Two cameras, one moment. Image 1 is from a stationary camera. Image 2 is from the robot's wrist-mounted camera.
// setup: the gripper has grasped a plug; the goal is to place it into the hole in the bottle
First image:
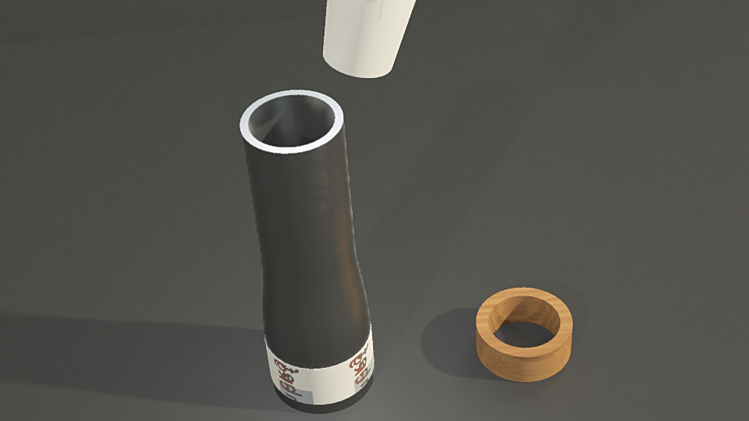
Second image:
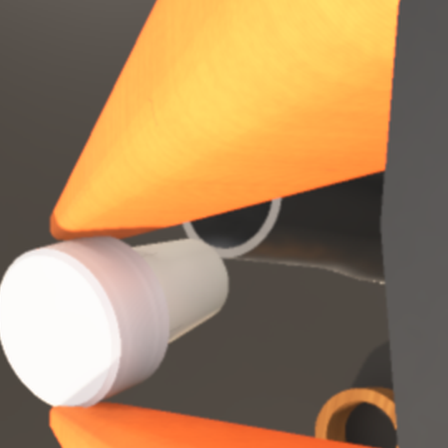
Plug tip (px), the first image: (357, 59)
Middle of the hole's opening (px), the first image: (291, 120)
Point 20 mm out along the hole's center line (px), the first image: (282, 49)
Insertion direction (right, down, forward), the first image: [0.05, 0.75, 0.66]
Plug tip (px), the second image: (192, 279)
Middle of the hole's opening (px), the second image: (228, 199)
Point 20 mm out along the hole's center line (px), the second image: (167, 188)
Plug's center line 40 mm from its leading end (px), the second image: (54, 330)
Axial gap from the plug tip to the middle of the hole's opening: 12.5 mm
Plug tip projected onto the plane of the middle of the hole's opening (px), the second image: (229, 282)
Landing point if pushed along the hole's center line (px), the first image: (361, 102)

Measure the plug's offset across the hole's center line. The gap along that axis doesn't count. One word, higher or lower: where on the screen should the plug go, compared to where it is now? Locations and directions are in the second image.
higher

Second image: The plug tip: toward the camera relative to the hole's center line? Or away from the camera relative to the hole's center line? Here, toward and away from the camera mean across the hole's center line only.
Toward

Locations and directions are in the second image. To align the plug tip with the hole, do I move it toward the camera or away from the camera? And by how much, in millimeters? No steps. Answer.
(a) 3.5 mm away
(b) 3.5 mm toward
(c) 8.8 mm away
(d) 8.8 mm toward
a

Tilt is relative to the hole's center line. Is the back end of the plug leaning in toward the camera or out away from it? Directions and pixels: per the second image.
toward

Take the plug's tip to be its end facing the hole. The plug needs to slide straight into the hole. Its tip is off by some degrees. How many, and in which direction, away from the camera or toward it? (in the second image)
3 degrees, away from the camera.

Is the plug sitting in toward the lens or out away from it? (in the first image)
out

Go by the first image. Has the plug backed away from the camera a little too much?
Yes

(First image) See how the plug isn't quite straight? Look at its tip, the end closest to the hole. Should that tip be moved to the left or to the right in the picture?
Right

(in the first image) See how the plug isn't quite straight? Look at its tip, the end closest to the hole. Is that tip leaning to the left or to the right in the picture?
Left
